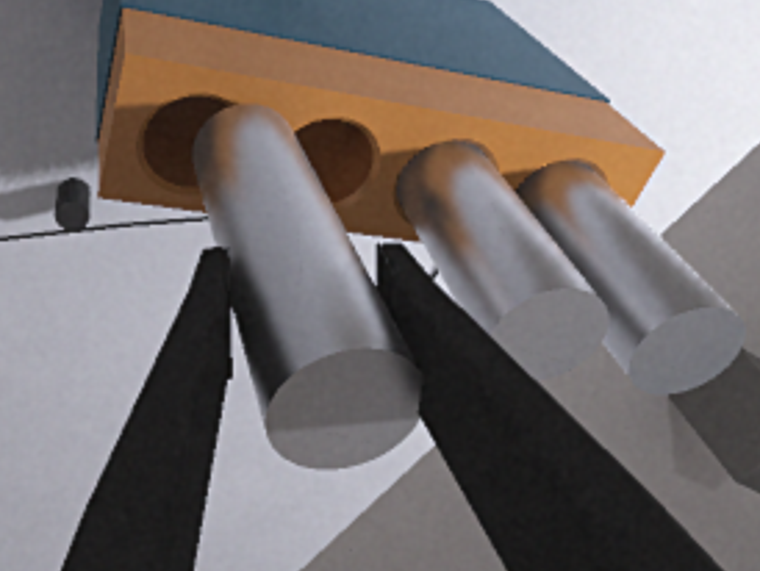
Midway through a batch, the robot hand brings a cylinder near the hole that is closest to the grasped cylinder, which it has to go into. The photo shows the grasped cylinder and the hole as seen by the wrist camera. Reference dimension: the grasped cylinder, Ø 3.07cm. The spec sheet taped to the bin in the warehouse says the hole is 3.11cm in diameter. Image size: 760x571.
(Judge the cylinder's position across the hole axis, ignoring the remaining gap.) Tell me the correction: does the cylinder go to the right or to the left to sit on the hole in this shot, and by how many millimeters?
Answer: To the left, 13.6 millimeters
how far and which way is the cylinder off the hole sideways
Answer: 13.6 mm right
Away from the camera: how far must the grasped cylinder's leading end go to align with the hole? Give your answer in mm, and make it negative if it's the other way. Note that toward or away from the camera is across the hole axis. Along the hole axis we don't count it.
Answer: -3.0
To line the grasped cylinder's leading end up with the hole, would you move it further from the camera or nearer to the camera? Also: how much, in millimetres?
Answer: 3.0 mm nearer
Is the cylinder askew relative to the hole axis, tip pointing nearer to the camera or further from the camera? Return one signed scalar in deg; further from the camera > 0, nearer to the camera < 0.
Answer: +1
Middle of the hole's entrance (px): (195, 146)
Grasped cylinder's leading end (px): (244, 151)
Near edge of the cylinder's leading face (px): (233, 105)
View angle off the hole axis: 29°
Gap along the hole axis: 4.7 mm
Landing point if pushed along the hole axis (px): (241, 144)
